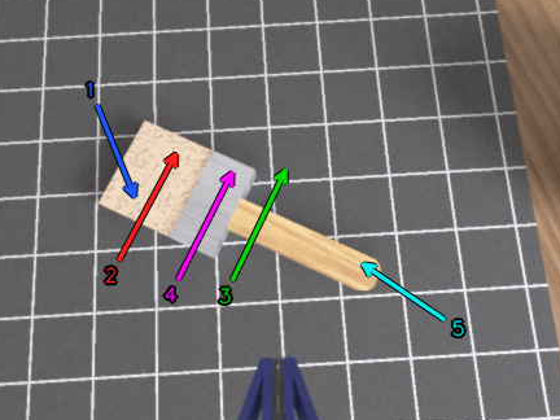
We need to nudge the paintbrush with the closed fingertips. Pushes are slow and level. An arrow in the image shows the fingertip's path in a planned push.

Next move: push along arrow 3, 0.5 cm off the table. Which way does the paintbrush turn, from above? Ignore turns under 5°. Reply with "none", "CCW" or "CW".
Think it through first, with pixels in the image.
The push goes from (232, 279) to (285, 171).
In the image, it goes mostly up.
The center of mass is at (221, 208).
The push's line passes right of the center of mass.
Pushing up, right of the center of mass, turns it counterclockwise.
Answer: CCW
